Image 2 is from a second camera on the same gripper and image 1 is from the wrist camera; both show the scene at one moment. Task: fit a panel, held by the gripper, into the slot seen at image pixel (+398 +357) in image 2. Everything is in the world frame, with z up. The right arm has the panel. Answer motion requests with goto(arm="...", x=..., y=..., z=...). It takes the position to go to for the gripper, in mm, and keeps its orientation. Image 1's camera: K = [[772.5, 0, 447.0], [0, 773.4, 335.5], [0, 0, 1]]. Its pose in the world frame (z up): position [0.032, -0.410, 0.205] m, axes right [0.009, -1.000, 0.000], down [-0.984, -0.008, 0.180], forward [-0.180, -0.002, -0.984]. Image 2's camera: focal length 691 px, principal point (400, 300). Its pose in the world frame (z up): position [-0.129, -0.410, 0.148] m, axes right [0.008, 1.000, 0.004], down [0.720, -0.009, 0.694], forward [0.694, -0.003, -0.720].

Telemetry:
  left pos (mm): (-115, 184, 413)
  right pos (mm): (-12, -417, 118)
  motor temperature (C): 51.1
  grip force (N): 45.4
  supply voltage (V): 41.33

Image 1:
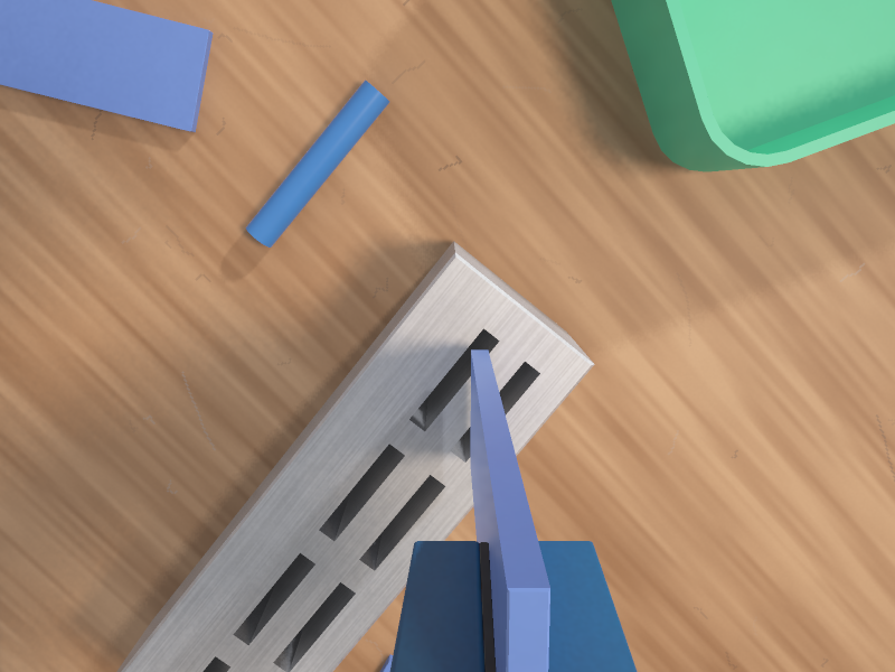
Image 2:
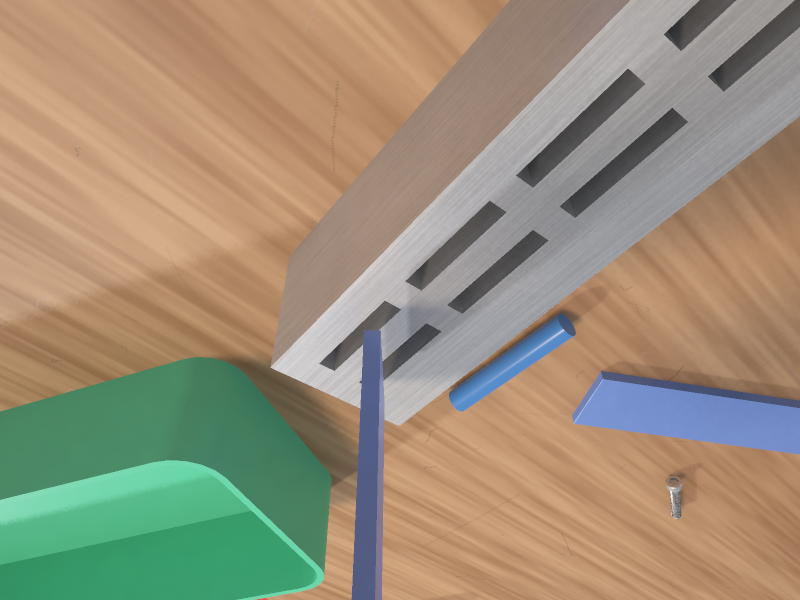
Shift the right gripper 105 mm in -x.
goto(arm="right", x=-117, y=-417, z=118)
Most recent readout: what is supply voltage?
41.33 V
